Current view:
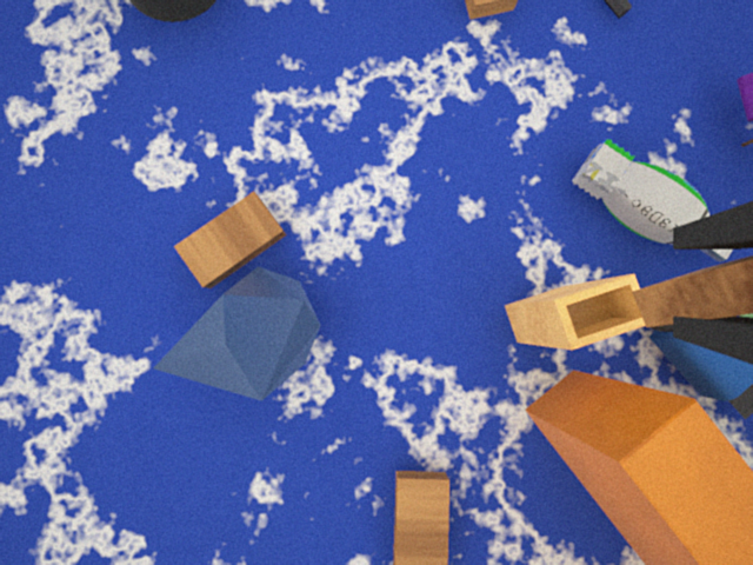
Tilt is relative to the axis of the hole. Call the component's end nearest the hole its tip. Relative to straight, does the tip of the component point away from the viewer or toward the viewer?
toward

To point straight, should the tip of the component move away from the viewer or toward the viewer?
away

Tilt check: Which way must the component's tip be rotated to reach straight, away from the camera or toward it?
The tip must be rotated 1.7° away from the camera.

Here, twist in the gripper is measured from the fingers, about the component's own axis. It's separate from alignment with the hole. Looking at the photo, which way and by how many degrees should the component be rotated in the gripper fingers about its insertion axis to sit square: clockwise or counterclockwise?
clockwise, 16.8°

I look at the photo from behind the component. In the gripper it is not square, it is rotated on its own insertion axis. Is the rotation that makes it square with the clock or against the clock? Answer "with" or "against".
with

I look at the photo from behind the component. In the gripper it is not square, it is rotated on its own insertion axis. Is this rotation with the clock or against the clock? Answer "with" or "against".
against

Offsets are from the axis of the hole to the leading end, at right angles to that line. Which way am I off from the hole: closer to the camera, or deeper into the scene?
Deeper into the scene.

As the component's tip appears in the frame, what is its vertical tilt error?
Tip tilted down

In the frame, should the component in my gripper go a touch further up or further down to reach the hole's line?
down
